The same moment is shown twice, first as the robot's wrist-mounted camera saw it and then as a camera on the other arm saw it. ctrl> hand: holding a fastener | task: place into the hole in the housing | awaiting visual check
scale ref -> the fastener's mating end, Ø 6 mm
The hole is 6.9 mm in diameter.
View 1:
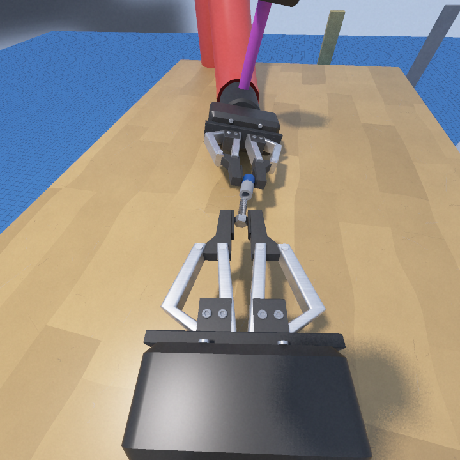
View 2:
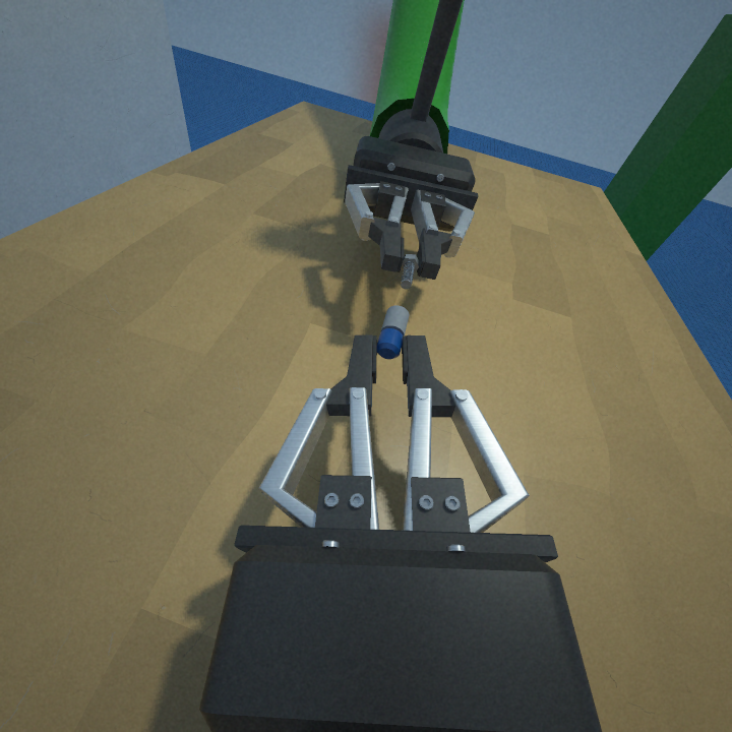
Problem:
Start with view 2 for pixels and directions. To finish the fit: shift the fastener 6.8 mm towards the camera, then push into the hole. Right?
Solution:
No. That move goes the wrong way. Swing the fastener's tail end 3° right and 7° towards the camera, pivoting on its tip. Shift the fastener 6.8 mm away from the camera. Then guide it straight in.
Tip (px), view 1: x=243, y=200
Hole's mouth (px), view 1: x=245, y=195
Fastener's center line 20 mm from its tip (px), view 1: x=241, y=220
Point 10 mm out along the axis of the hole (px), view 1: x=244, y=202
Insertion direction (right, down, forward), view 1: [0.18, -0.73, 0.66]
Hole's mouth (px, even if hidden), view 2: x=397, y=314
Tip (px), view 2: x=405, y=284
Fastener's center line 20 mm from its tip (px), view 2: x=409, y=265
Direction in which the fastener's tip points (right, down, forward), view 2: [-0.18, 0.71, -0.68]
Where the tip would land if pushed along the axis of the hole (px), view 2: x=400, y=304
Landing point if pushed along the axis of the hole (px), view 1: x=246, y=188

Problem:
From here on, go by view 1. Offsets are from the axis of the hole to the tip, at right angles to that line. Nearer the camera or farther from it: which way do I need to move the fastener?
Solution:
Farther from it.

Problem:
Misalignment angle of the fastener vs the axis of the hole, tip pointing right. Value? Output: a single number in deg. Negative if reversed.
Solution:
-3

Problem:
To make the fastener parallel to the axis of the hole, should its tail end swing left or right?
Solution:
Left
